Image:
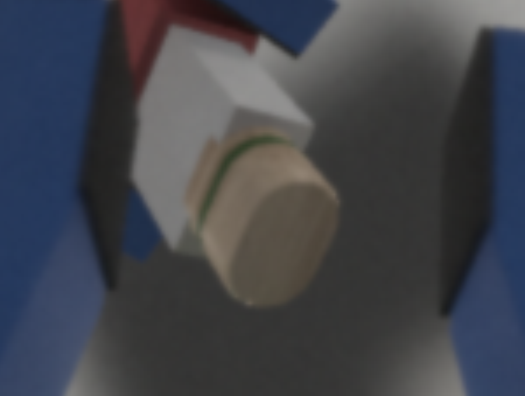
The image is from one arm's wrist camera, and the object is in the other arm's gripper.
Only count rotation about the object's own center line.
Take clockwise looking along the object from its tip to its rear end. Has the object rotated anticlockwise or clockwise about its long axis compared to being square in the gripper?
Anticlockwise
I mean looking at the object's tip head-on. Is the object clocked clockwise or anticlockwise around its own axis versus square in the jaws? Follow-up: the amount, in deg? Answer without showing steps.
15° anticlockwise
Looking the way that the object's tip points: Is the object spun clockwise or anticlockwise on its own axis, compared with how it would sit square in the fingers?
Clockwise
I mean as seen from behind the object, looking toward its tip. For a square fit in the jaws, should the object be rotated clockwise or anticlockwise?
Anticlockwise
